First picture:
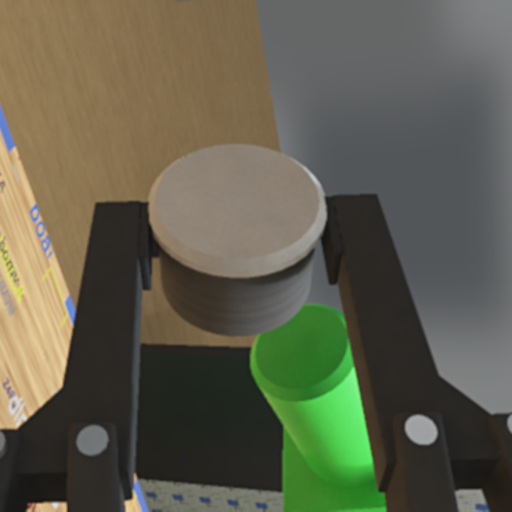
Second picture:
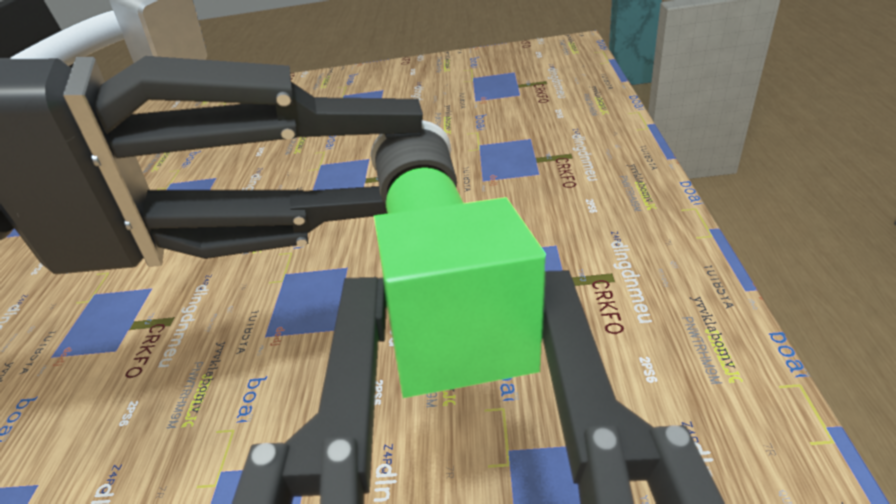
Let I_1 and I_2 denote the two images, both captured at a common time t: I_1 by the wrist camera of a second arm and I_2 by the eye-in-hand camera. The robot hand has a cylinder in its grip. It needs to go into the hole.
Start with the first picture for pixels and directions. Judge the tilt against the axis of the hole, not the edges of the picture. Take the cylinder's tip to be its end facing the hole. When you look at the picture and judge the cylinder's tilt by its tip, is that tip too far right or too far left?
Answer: The tip is too far left.
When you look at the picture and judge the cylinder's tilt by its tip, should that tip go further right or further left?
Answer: The tip should go further right.
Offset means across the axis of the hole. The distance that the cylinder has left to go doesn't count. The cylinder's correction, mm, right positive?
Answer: -15.7 mm
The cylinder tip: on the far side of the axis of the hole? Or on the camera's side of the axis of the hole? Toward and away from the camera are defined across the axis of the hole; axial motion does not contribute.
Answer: Camera's side
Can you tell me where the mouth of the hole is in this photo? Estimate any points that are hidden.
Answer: (235, 275)
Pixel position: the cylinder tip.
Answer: (300, 345)
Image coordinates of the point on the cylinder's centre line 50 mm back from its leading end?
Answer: (355, 447)
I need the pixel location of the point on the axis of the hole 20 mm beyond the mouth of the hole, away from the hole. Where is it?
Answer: (234, 330)
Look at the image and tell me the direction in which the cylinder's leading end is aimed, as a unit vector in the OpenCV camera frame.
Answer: [-0.38, -0.71, -0.60]
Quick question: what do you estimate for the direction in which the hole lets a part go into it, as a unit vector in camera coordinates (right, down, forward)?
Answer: [-0.02, -0.75, -0.66]
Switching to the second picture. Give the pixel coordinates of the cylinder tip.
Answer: (421, 200)
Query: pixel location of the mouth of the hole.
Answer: (419, 188)
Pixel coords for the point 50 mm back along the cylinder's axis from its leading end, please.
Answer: (448, 272)
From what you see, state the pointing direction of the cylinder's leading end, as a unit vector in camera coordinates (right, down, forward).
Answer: [-0.20, -0.50, 0.84]
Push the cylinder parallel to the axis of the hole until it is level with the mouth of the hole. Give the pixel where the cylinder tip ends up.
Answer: (413, 161)
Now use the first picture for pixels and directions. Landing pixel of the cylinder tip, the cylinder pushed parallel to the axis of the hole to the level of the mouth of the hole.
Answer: (307, 287)
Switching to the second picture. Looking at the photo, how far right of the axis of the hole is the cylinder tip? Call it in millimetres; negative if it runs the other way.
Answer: 0.0
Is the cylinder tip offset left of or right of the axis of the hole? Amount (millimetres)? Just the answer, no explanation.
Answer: 0.0 mm
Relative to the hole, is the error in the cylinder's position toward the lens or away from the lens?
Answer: Toward the lens
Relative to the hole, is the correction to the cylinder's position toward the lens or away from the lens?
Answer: Away from the lens
